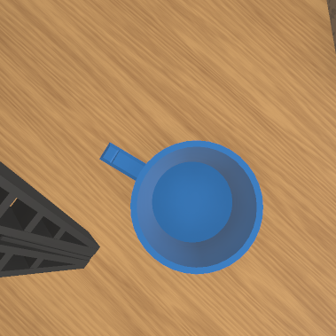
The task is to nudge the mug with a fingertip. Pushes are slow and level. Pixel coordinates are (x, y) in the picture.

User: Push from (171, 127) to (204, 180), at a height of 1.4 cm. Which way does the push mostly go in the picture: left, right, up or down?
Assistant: down

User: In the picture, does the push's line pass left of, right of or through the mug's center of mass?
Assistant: Right of it

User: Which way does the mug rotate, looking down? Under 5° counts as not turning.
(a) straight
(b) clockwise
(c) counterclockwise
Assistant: b
